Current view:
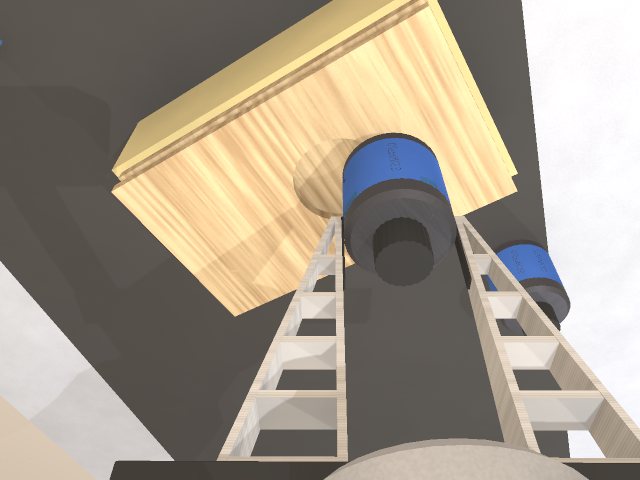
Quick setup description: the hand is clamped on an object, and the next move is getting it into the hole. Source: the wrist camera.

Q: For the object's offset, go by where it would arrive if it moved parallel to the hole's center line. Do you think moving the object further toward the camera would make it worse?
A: Yes

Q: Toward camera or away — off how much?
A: 7 mm toward the camera.

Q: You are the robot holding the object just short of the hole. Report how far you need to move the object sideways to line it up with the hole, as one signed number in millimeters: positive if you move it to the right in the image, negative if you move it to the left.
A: -19 mm

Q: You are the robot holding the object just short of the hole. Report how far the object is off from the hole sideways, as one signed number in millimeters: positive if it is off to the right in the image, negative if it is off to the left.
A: +19 mm

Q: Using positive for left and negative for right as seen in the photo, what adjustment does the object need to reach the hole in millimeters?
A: +19 mm
